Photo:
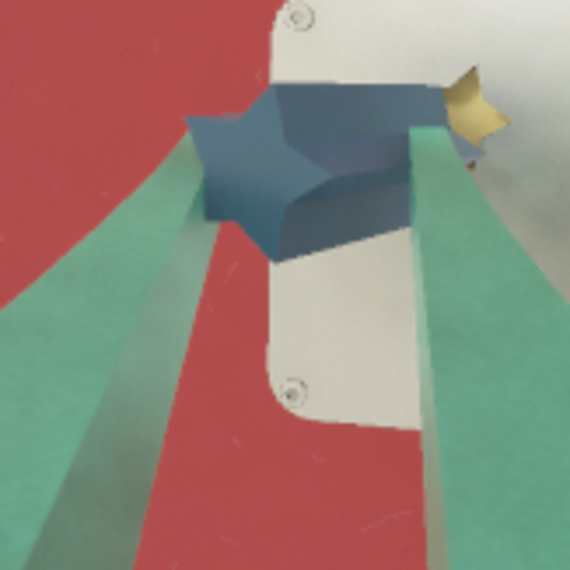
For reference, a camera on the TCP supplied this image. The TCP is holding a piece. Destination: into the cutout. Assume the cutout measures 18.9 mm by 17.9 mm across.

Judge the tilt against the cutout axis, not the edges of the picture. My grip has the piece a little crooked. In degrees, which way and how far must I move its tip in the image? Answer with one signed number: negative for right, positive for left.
13°
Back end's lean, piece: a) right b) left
b
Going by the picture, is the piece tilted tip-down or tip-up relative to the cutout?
tip-down
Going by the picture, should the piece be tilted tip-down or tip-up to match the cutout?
tip-up
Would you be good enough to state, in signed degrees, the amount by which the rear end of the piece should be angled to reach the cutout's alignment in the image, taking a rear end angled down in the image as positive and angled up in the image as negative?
+2°
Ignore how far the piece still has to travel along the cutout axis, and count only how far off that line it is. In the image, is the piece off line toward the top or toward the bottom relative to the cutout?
Toward the bottom
